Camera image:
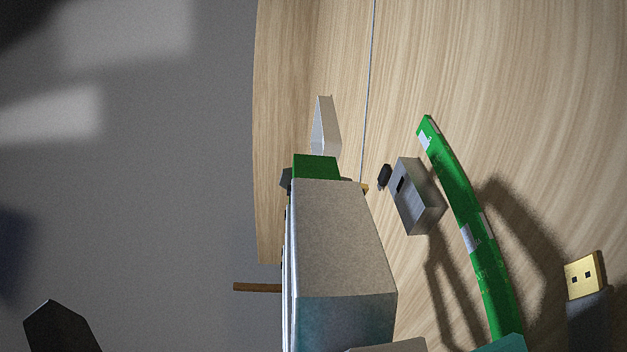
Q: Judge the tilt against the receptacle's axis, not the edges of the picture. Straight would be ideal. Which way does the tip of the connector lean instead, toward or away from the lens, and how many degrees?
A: Away from the lens, 8°
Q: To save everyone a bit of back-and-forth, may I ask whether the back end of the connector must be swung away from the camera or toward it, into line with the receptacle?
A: Away
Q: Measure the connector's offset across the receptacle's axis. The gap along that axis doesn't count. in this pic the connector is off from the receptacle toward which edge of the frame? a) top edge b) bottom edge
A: b
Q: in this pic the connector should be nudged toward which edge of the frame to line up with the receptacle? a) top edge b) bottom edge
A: a
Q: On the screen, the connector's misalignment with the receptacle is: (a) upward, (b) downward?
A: (b) downward
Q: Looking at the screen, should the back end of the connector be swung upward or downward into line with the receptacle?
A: downward
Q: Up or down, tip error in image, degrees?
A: Down 9°
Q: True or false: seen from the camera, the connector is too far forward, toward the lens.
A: False
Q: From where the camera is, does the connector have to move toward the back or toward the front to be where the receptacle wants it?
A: front
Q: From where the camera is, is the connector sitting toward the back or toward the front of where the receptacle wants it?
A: back
